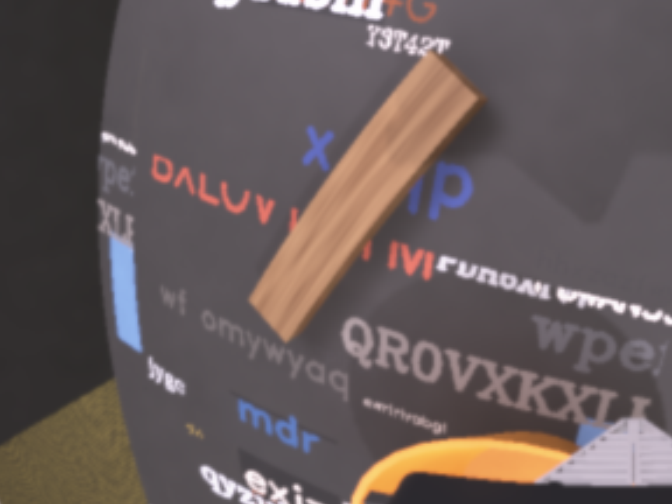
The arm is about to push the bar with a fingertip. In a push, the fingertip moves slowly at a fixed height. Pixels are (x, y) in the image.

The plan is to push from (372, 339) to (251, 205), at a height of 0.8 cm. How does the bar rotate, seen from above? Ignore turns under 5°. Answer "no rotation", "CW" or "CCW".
CW
